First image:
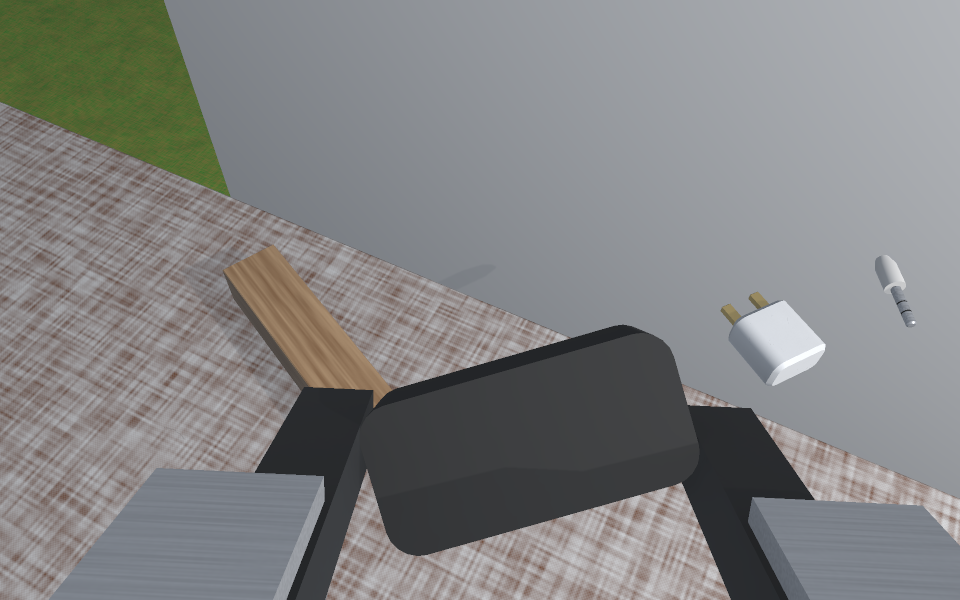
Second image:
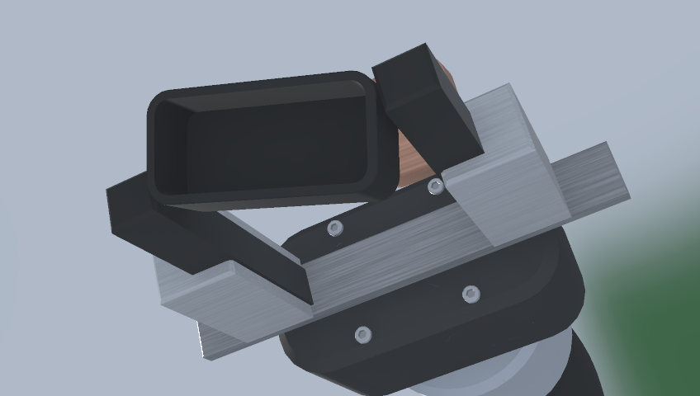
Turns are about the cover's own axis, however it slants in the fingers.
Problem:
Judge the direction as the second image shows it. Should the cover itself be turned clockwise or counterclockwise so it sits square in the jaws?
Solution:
counterclockwise
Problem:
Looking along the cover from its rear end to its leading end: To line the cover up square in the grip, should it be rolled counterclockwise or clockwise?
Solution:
clockwise
